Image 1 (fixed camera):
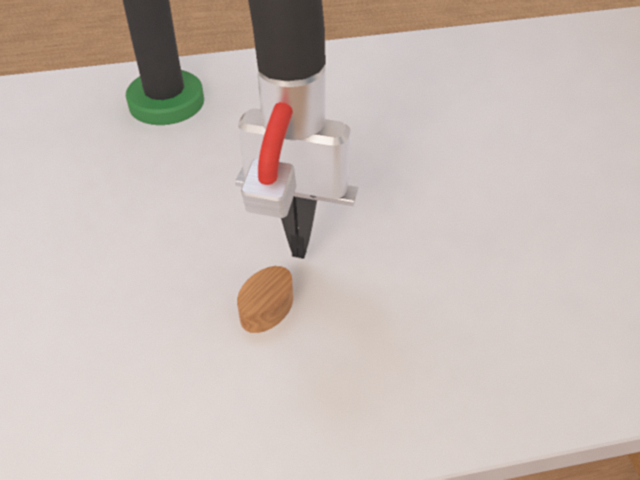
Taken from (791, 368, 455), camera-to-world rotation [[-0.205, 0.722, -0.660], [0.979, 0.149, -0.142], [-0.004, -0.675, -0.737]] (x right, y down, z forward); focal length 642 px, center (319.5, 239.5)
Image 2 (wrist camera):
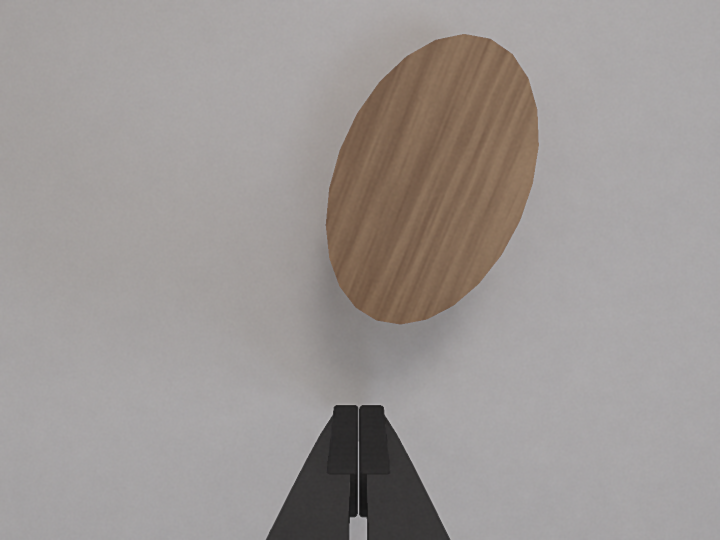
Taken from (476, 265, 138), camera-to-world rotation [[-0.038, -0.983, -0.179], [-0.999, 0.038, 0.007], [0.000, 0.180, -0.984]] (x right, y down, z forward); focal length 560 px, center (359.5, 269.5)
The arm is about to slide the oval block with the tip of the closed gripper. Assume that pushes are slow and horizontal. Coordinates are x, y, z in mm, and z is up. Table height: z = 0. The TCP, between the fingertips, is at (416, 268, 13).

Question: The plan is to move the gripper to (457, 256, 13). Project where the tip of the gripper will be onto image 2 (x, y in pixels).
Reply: (404, 254)

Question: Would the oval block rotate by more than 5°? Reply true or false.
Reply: false
